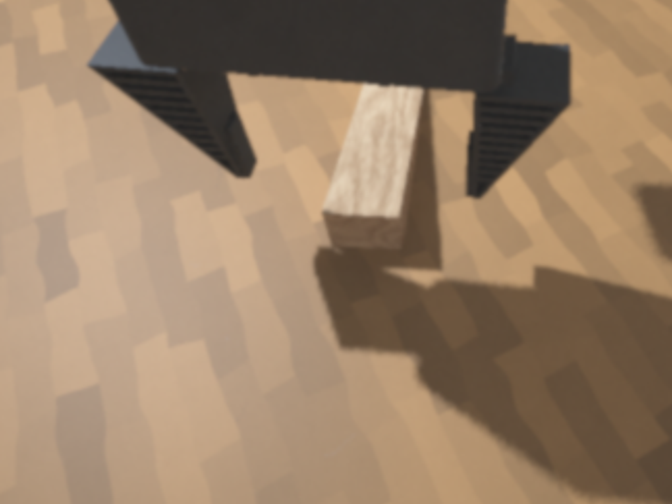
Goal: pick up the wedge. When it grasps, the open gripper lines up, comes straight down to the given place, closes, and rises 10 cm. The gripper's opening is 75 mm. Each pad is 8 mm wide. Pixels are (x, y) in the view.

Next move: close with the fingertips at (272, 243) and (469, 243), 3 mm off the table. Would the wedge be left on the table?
No
